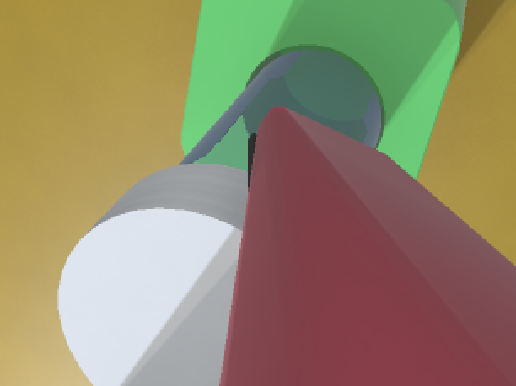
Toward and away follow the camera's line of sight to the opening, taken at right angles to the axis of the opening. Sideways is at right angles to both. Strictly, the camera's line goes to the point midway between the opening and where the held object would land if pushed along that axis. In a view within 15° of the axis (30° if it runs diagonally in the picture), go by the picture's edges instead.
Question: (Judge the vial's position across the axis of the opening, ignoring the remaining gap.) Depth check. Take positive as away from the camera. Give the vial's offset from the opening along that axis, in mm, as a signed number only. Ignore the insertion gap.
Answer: -1.2
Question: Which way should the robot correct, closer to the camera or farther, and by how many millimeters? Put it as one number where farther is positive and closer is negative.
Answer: +1.2 mm
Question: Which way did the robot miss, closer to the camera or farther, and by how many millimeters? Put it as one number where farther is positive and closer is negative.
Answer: -1.2 mm
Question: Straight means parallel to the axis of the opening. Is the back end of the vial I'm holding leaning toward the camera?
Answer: Yes.
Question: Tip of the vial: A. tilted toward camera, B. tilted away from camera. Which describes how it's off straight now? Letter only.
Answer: B
